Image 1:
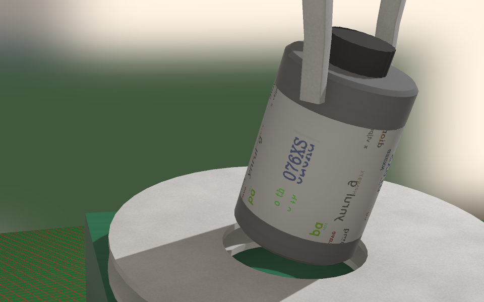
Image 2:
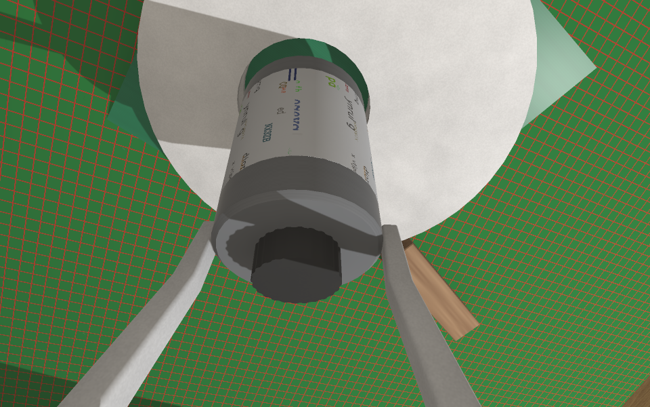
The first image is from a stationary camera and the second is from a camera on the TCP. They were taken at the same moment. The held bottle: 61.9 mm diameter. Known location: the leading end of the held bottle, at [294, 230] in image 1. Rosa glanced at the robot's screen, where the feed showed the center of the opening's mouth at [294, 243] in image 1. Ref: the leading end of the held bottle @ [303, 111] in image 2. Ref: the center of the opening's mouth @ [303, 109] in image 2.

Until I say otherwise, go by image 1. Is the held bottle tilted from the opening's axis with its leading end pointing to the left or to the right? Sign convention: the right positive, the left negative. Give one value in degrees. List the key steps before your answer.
Leading end at [294, 230]
50 mm back along its center line: [326, 139]
If it were straight, that would be at [304, 133]
The difference has a component of 22.4 px to the right
At about 2.17 px/mm, that's 22.4 / 2.17 = 10.3 mm
Its tail end leans asin(10.3 / 50) = 12° that way, so its leading end points to the left
So: -12
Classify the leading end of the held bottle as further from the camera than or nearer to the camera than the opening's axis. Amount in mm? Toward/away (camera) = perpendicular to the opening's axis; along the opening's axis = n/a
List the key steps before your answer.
Image 1: leading end at [294, 230], opening at [294, 243]
Image 2: leading end at [303, 111], opening at [303, 109]
Let g be the gap along the axis, d the offset away from image 1's camera, and s the offset to the right in image 1
s ≈ -0.9 mm
In image 1 it looks 6.2 mm out along the axis: 0.9 g + 0.43 d = 6.2
In image 2 it looks 1.1 mm out along the axis: 0.39 g - 0.62 d + 0.68 s = 1.1
Solving: g = 6.3 mm, d = 1.2 mm
So: Further, 1.2 mm
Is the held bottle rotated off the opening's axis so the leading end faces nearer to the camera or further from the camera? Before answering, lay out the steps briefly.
If it were straight, the held bottle would be seen about 66° from end-on
It's seen about 64° from end-on
Its tail end leans 66 - 64 = 2° nearer to the camera, so its leading end points further from the camera
So: Further
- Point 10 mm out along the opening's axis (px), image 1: [296, 225]
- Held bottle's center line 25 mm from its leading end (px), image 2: [302, 142]
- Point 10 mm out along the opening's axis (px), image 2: [301, 117]
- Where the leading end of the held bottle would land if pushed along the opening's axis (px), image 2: [304, 106]
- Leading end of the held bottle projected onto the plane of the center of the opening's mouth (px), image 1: [293, 242]
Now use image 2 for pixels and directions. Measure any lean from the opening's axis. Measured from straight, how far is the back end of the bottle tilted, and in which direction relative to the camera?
11°, away from the camera
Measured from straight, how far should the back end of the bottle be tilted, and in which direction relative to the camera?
11°, toward the camera
